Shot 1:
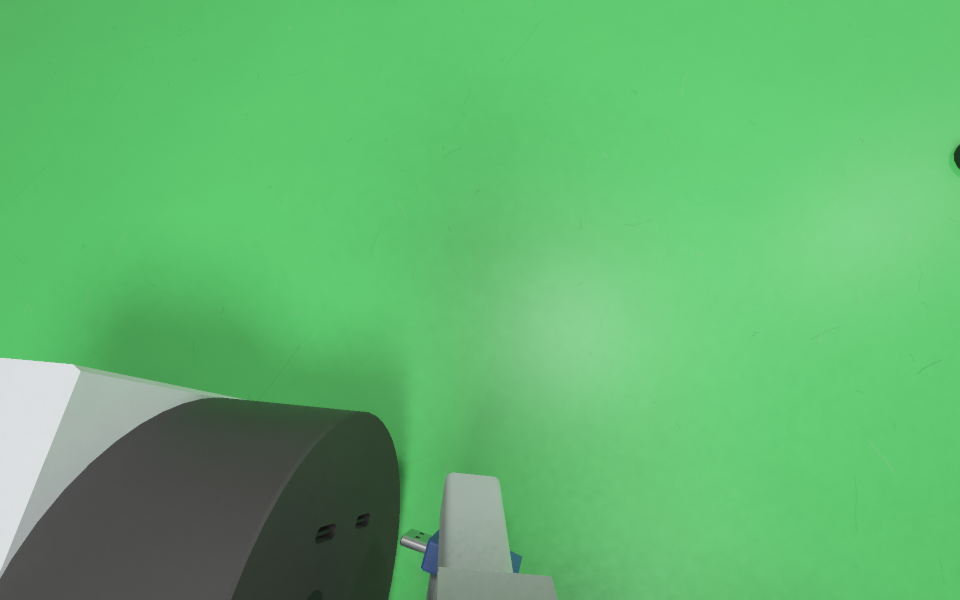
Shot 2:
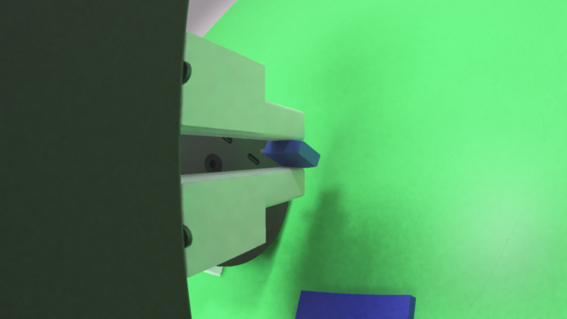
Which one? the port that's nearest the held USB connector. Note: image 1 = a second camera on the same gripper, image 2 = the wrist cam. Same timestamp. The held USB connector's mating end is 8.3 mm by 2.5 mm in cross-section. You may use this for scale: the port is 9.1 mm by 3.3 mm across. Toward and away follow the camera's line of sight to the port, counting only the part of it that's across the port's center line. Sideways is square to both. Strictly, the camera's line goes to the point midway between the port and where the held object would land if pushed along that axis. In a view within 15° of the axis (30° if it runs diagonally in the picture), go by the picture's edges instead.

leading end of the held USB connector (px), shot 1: (405, 536)
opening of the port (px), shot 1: (363, 521)
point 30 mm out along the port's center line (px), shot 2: (298, 149)
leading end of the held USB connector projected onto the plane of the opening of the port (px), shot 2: (248, 158)
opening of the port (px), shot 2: (253, 159)
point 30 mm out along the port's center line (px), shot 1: (477, 537)
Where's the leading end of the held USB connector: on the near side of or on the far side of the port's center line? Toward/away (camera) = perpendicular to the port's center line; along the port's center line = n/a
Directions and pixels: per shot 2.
near side
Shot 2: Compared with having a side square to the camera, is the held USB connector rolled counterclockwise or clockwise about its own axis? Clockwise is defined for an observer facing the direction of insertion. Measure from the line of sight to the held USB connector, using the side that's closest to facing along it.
clockwise
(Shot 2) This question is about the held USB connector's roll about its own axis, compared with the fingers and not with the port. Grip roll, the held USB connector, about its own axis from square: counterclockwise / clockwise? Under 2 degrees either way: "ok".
clockwise
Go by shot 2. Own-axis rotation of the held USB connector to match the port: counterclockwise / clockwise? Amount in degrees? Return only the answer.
clockwise, 4.5 degrees
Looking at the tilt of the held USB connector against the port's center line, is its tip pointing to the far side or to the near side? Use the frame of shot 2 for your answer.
far side
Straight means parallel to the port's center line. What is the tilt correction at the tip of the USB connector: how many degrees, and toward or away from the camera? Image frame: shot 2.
6.7° toward the camera
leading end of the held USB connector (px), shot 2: (266, 154)
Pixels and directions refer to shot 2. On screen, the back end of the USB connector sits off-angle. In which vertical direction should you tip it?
Up
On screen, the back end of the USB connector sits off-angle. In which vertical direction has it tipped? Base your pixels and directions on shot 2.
Down
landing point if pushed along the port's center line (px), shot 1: (356, 529)
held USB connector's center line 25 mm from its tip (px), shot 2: (304, 154)
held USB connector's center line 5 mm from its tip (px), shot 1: (424, 543)
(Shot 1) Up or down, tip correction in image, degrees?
Down 10.0°
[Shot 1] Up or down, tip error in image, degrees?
Up 10.0°
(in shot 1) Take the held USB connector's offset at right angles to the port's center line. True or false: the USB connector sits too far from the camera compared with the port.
False
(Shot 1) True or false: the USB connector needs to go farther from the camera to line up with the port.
True
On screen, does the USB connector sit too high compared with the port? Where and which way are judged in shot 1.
No
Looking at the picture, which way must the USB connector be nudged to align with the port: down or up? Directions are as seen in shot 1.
Up
